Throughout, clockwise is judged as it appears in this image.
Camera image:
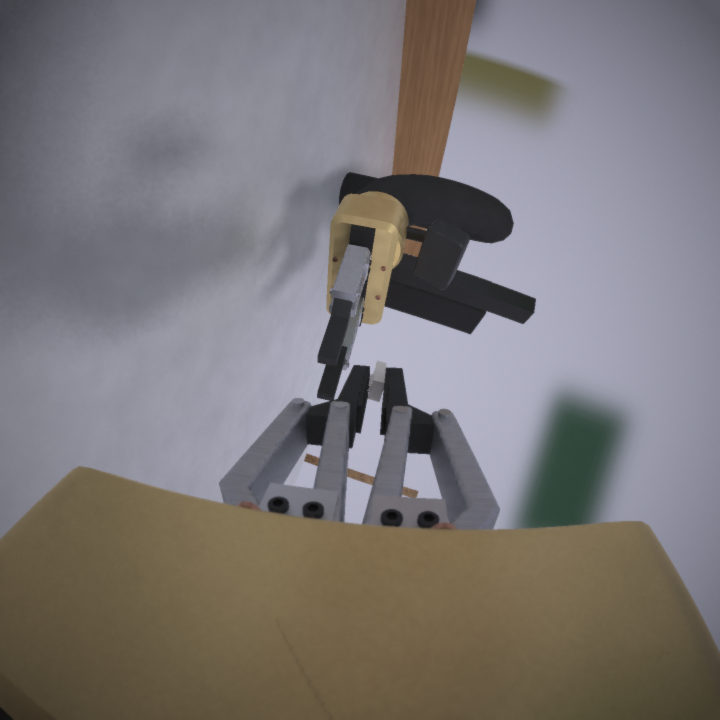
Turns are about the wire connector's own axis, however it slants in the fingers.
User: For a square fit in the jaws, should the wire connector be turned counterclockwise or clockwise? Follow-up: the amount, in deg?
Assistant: 13 deg counterclockwise
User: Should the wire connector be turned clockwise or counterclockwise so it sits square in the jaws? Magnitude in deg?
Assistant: 13 deg counterclockwise
